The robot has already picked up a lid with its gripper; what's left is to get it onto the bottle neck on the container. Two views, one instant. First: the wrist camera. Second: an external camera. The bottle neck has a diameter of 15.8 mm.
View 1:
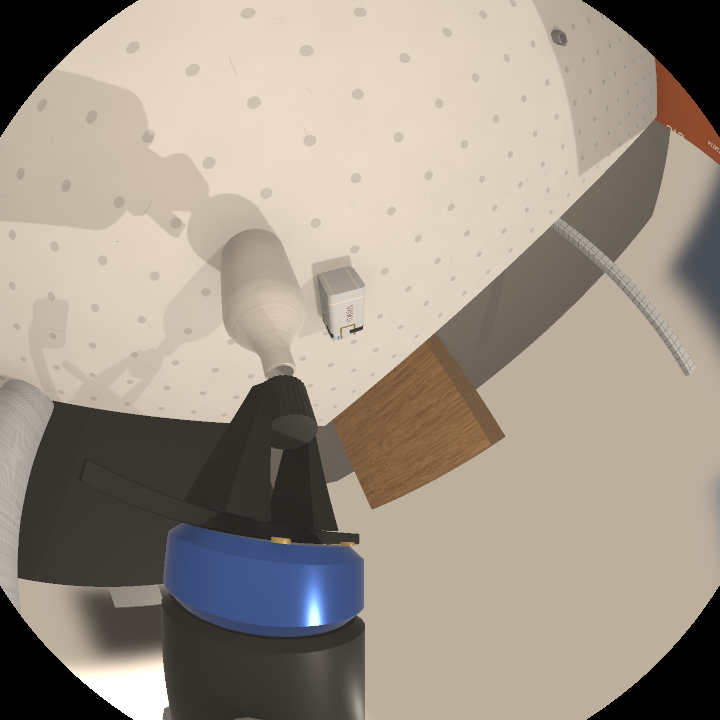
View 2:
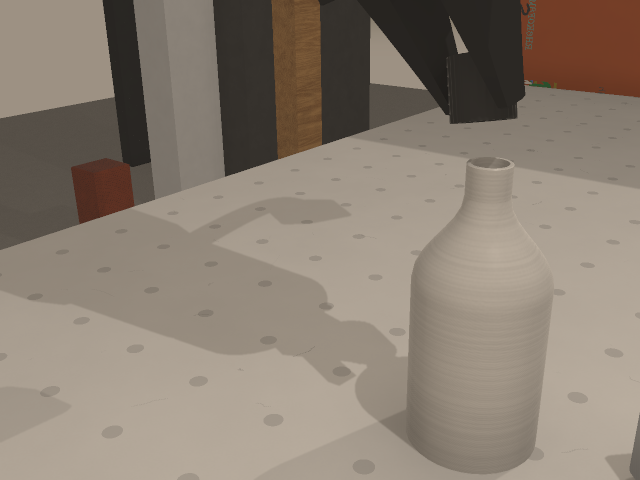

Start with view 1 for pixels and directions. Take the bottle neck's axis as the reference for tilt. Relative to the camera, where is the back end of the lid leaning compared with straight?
Toward the camera
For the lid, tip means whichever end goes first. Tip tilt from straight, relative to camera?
15° away from the camera.
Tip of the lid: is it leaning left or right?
Right.
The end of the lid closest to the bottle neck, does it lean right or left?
It leans right.
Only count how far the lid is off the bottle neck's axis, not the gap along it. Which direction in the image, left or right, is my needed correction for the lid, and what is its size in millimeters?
Right, 2 mm
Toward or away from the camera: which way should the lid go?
Away from the camera
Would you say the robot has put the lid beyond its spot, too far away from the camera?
No
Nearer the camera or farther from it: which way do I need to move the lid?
Farther from it.
